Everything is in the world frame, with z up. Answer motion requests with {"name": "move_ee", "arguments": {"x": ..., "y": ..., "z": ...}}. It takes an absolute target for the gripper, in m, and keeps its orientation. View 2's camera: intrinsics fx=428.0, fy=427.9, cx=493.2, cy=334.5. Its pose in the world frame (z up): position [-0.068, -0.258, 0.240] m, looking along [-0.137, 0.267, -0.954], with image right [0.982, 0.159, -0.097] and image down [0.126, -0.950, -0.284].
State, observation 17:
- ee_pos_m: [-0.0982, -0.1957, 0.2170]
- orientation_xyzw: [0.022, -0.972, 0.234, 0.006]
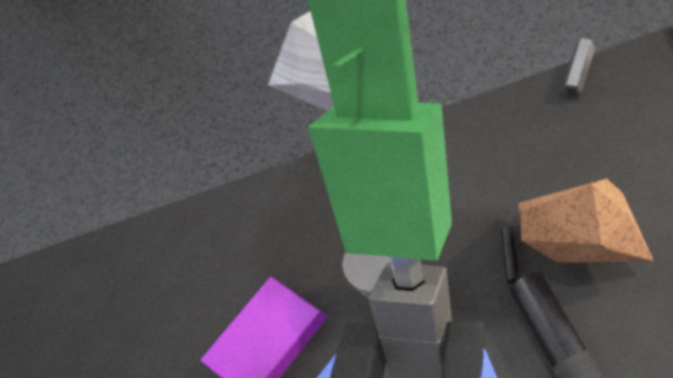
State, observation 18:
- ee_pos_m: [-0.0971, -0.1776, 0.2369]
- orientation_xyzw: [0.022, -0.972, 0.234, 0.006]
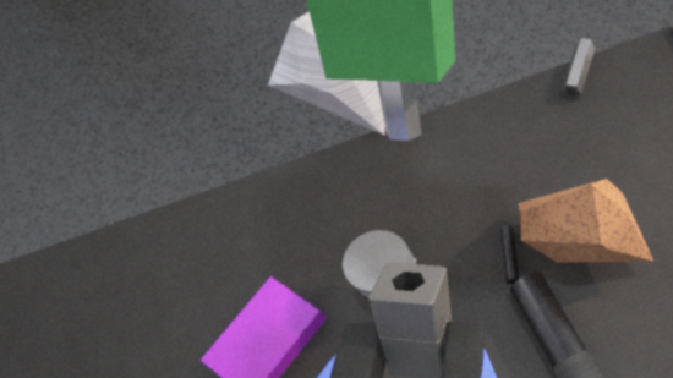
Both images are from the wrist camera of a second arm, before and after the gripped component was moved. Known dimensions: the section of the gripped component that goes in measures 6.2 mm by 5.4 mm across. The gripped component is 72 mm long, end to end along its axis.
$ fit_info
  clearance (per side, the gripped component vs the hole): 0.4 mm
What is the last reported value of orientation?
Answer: [0.022, -0.972, 0.234, 0.006]

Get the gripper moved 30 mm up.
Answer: {"name": "move_ee", "arguments": {"x": -0.0971, "y": -0.1776, "z": 0.2669}}
